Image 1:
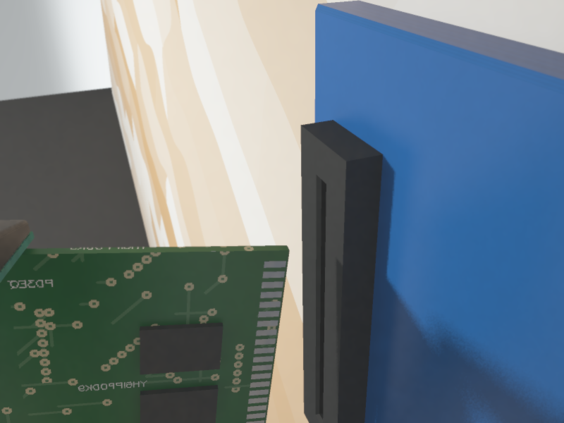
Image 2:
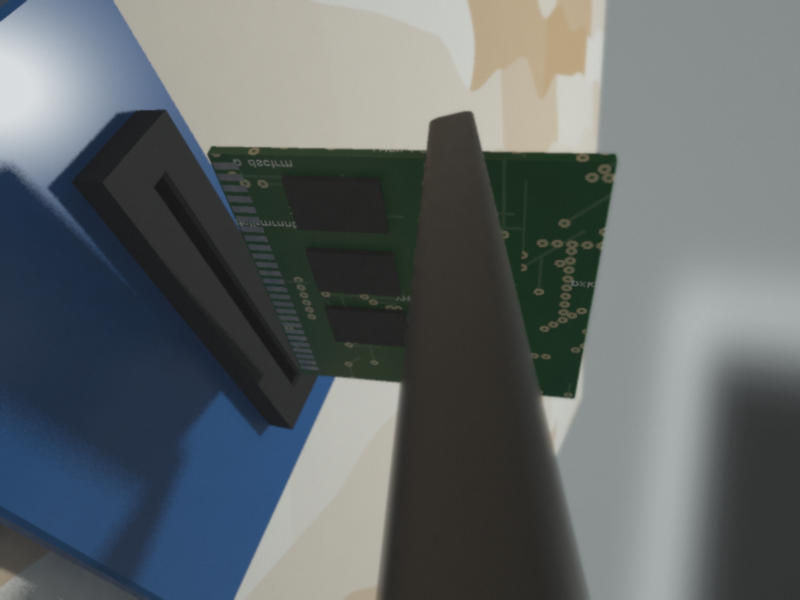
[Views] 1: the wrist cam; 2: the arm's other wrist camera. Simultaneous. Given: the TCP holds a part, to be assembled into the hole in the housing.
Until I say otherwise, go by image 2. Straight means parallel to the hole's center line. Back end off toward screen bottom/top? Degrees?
Toward screen top, 2°

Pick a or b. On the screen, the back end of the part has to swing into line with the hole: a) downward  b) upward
a

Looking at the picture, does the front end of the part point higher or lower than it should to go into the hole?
lower

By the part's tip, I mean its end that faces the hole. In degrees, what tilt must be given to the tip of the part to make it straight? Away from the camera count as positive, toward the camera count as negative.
+12°

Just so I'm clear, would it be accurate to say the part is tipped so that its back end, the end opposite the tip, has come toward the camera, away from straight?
No

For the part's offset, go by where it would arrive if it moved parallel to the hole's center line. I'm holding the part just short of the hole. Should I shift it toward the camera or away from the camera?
I should shift it away from the camera.

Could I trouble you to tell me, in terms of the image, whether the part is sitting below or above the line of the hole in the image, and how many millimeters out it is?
Above, 3.2 mm

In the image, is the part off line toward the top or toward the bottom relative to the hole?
Toward the top

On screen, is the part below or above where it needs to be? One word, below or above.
above
